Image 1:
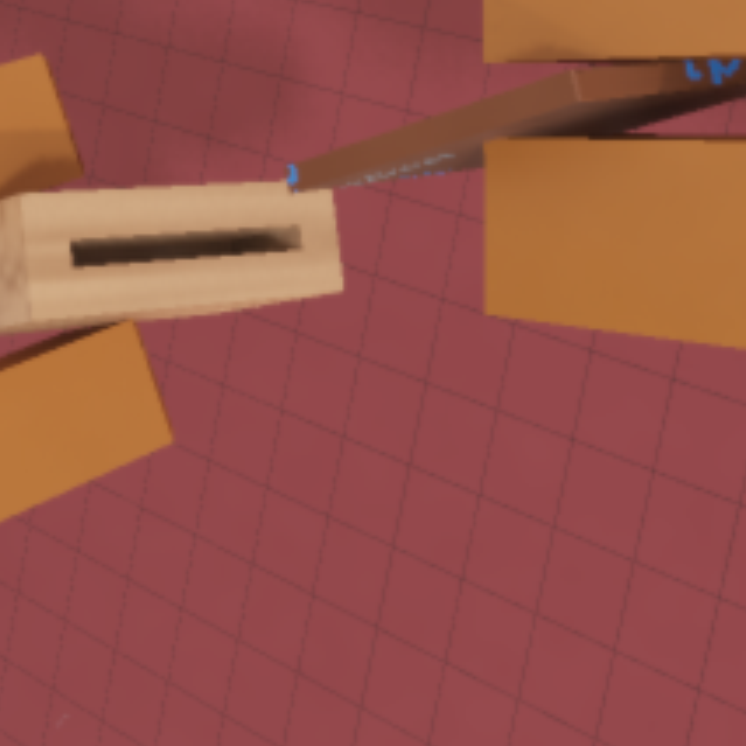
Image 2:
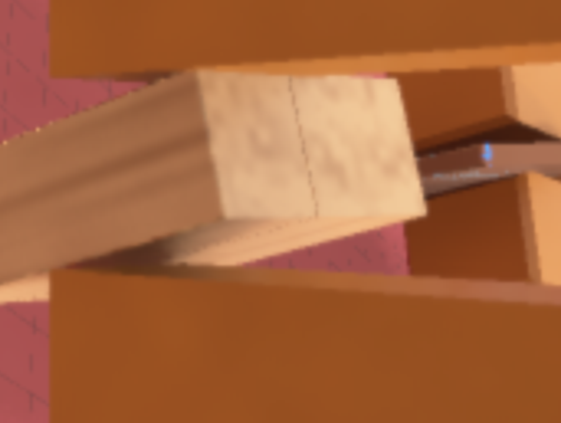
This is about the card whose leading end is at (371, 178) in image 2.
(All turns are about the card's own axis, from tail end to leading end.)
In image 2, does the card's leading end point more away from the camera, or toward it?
Toward

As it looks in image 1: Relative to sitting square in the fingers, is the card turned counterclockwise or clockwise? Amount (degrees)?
4.0° counterclockwise

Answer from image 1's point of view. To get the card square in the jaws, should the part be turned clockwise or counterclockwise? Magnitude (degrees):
4.0° clockwise

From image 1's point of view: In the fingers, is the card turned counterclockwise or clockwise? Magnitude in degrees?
4.0° counterclockwise

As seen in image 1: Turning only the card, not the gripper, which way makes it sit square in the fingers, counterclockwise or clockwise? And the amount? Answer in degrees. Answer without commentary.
4.0° clockwise
